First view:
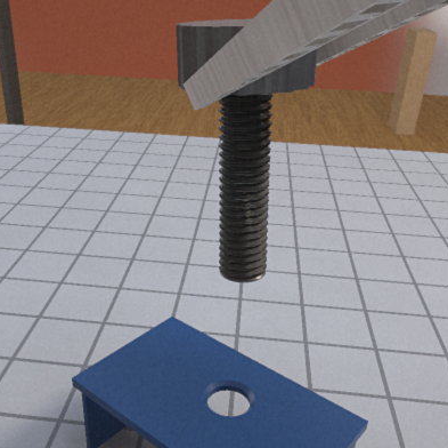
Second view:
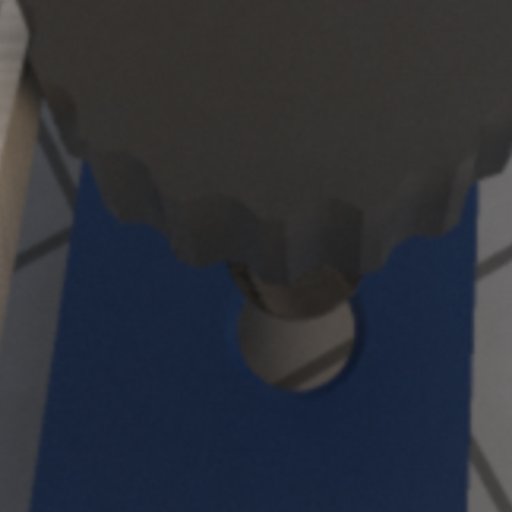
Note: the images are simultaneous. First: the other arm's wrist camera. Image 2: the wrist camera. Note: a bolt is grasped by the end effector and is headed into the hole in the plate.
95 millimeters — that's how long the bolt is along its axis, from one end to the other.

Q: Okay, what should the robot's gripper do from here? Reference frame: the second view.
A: Tilt the bolt's back end 4° down in the image, pivoting on its tip. Move the bolt 1.8 mm left. Then slide it straight in.
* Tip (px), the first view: (242,272)
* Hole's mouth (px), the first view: (229,397)
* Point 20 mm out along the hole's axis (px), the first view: (231,364)
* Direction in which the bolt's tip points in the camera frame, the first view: [0.02, 0.89, 0.46]
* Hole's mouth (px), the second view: (295,326)
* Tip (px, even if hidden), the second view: (297,250)
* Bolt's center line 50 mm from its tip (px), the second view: (293,123)
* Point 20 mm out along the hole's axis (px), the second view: (292,306)
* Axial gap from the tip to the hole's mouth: 68.5 mm
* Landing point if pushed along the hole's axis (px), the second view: (305,328)
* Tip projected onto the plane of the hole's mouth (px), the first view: (231,395)
